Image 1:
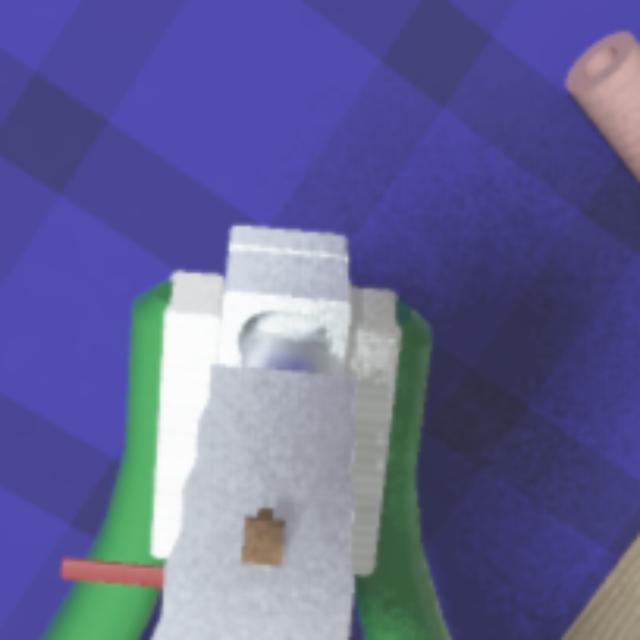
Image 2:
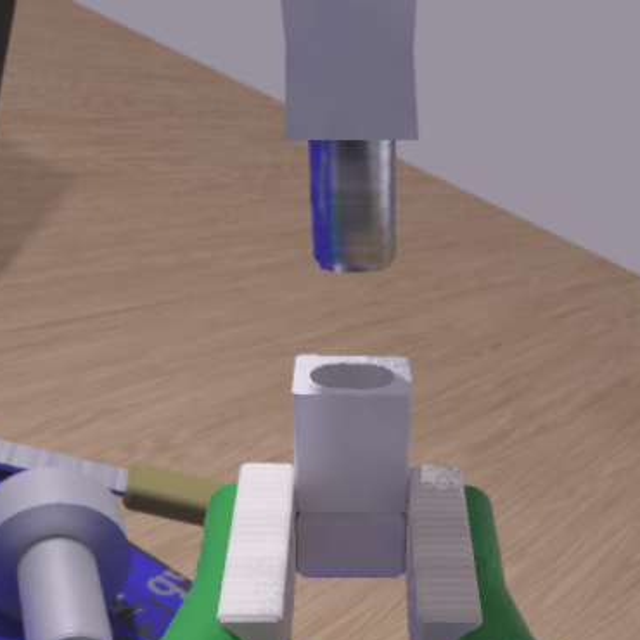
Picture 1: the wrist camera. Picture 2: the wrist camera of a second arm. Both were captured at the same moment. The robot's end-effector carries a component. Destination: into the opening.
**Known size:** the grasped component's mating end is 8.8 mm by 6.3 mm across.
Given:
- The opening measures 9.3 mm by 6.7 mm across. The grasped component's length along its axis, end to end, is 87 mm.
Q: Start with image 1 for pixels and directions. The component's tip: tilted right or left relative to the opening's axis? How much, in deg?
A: Right, 1°
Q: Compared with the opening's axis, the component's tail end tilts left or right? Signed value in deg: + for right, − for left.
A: -1
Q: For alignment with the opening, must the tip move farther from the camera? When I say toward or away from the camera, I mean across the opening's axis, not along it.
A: Yes
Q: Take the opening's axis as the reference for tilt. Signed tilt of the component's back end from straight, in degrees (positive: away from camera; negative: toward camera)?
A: -4°
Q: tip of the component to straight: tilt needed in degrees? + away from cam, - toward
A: -4°
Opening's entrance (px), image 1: (283,345)
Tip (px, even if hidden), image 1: (285,368)
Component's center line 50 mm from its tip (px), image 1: (263,556)
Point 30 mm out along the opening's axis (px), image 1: (280,459)
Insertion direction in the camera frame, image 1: [-0.02, -0.49, 0.87]
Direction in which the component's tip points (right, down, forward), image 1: [0.01, -0.44, 0.90]
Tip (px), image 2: (354,264)
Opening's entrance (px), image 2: (352,375)
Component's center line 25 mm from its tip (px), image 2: (349,7)
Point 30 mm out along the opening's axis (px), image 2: (354,88)
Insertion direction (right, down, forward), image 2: [-0.04, 0.86, 0.52]
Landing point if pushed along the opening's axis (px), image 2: (353,368)
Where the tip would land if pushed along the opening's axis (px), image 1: (286,327)
